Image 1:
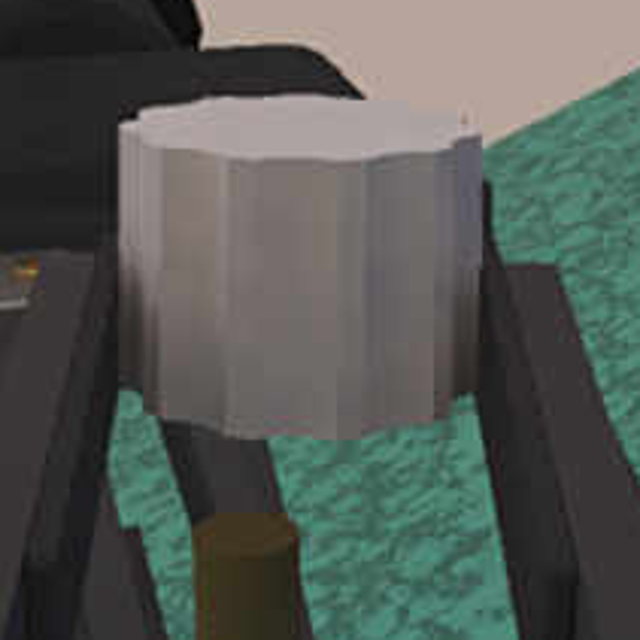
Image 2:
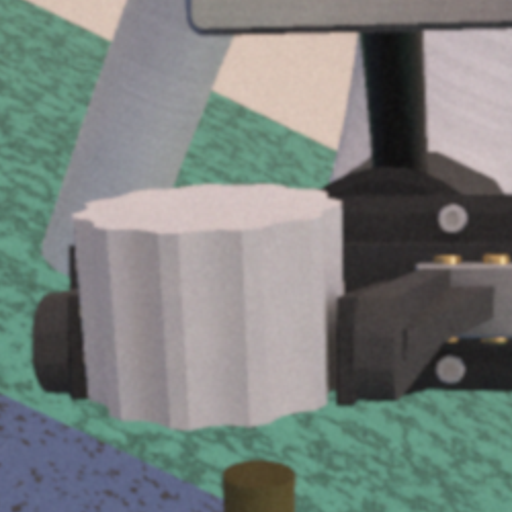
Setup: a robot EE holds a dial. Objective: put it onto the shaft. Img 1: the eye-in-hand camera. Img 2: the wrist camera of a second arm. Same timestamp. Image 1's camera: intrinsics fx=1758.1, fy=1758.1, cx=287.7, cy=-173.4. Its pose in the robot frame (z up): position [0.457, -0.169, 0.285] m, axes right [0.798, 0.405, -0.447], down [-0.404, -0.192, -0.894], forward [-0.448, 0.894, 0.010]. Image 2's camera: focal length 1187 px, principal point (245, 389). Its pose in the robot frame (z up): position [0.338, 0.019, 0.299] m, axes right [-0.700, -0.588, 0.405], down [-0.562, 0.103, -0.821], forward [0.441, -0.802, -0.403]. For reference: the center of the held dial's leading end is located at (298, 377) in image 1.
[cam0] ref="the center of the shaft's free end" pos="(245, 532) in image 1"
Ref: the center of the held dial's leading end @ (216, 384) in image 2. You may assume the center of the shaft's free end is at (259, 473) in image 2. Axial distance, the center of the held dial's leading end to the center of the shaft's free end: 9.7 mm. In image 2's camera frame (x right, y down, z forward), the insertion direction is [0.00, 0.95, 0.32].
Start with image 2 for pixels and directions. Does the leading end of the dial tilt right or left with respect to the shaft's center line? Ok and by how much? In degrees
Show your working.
Leading end at (216, 384)
10 mm back along its center line: (211, 281)
If it were straight, that would be at (215, 281)
The difference has a component of 4.4 px left
At about 10.83 px/mm, that's 4.4 / 10.83 = 0.4 mm
Its tail end leans asin(0.4 / 10) = 2° that way, so its leading end points right
Answer: 2° right
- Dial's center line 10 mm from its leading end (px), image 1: (299, 229)
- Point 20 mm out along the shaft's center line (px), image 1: (236, 233)
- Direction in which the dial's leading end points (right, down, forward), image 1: [-0.01, 1.00, 0.01]
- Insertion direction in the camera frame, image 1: [0.03, 1.00, 0.02]
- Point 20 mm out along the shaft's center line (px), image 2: (259, 275)
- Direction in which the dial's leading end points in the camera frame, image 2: [0.04, 0.95, 0.32]
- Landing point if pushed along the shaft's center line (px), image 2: (217, 478)
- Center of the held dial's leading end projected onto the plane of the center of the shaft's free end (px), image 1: (302, 519)
